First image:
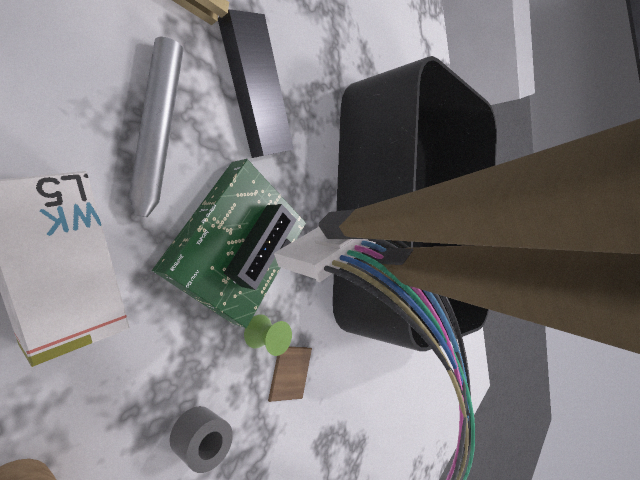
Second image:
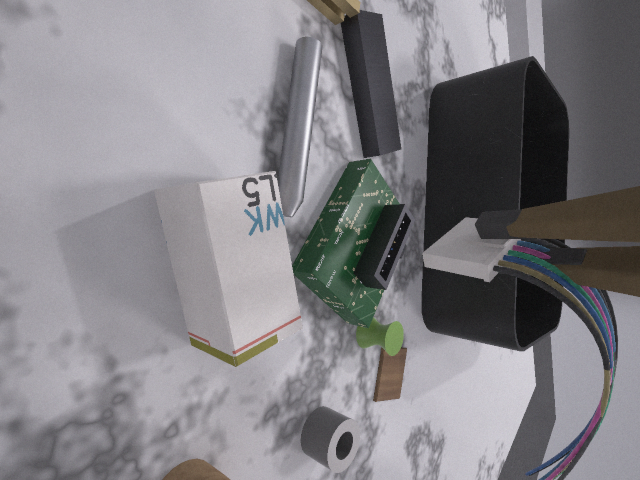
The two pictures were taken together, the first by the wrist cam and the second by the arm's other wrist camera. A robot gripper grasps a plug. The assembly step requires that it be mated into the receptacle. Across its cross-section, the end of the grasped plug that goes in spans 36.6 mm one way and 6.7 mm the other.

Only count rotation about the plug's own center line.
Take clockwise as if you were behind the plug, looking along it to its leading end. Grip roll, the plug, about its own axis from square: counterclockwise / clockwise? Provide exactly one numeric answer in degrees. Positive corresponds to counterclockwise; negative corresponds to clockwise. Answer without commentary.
-14.4
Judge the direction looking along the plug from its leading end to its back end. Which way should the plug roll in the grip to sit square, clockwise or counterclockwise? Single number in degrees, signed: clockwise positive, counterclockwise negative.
14.4
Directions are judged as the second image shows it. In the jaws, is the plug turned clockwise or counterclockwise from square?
clockwise
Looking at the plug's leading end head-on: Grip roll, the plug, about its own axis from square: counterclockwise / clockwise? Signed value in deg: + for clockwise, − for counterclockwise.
-14.4
